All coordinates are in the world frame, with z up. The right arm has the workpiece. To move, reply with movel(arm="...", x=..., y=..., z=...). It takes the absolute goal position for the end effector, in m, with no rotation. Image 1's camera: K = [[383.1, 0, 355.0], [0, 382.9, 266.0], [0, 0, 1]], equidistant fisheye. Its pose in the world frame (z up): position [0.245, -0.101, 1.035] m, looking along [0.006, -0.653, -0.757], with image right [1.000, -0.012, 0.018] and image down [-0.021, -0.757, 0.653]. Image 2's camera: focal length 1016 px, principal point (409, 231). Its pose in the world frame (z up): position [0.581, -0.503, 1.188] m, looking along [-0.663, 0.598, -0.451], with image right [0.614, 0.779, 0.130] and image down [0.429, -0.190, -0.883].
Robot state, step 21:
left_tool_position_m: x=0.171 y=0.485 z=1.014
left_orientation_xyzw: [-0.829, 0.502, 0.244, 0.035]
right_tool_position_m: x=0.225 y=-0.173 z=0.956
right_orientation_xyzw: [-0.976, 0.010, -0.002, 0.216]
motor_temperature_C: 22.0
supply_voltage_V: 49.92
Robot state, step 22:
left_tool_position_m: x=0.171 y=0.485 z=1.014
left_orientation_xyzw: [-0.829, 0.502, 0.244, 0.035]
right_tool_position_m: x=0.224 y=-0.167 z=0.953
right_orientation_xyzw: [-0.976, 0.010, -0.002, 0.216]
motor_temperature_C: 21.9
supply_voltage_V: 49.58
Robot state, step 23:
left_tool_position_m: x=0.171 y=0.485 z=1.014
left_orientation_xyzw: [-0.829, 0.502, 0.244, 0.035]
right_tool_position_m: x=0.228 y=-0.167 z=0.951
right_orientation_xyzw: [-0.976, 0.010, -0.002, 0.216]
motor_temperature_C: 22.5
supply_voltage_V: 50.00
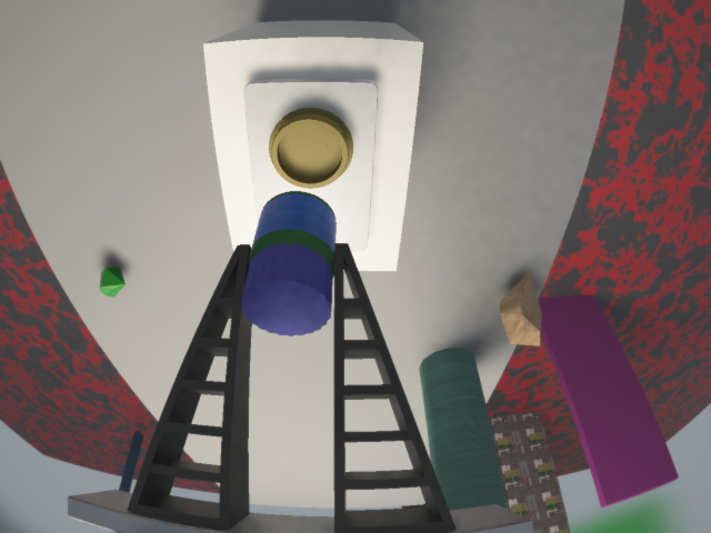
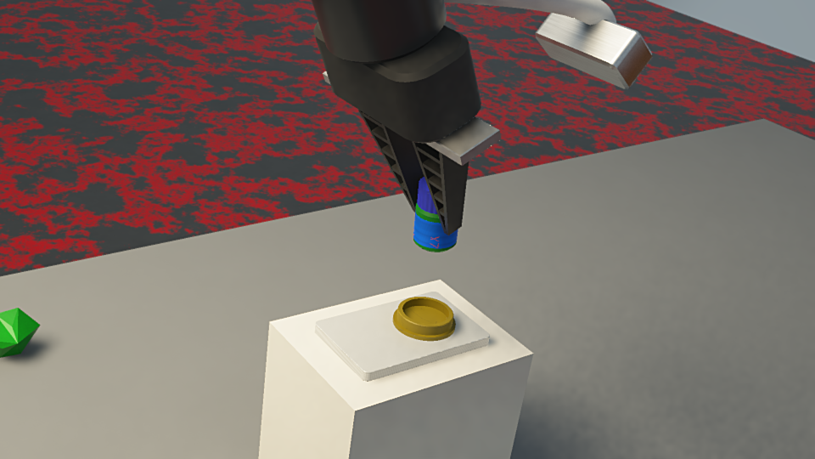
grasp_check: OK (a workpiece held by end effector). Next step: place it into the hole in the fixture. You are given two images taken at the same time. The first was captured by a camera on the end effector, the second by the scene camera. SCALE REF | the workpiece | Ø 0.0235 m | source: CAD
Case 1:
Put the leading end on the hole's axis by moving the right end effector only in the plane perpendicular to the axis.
movel(arm="right", x=0.228, y=-0.165, z=0.951)
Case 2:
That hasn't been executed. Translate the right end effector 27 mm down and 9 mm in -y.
movel(arm="right", x=0.228, y=-0.176, z=0.924)
